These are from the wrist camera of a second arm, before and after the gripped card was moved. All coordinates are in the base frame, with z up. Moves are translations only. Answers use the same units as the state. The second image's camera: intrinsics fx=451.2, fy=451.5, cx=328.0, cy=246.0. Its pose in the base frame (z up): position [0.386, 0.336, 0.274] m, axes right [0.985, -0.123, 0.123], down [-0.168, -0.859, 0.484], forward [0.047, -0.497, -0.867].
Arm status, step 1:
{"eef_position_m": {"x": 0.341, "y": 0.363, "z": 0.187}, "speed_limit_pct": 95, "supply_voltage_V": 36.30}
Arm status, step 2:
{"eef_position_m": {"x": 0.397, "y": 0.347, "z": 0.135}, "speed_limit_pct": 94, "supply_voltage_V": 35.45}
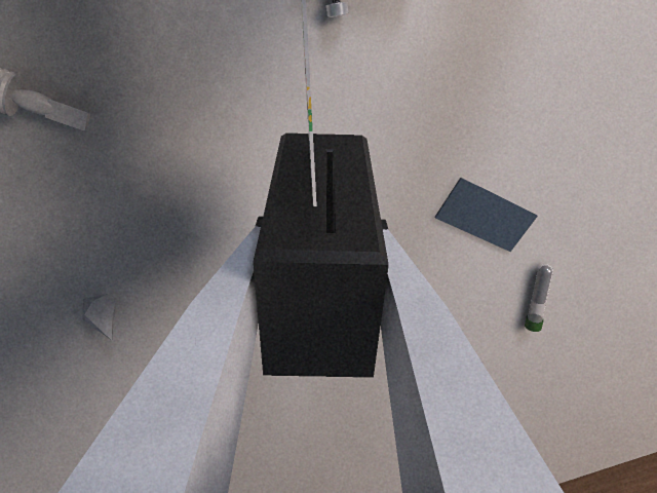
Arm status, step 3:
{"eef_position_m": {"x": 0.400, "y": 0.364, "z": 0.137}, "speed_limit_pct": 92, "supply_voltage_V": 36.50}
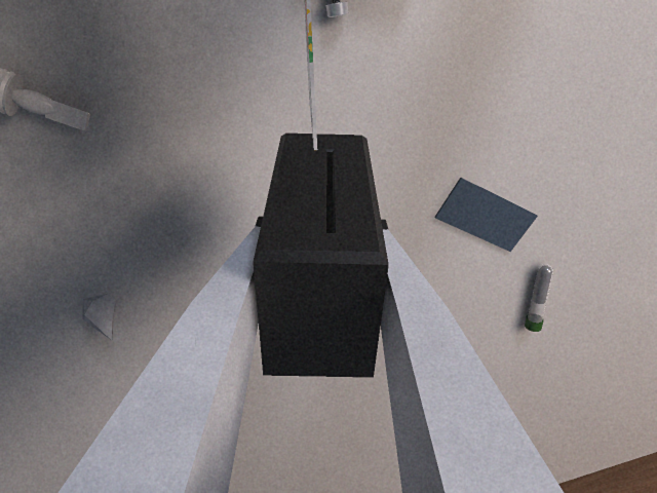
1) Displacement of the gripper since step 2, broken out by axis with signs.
{"x": 0.003, "y": 0.017, "z": 0.002}

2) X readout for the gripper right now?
0.400

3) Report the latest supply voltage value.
36.50 V

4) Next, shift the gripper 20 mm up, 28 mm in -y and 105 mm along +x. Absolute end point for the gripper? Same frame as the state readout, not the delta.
{"x": 0.505, "y": 0.336, "z": 0.157}
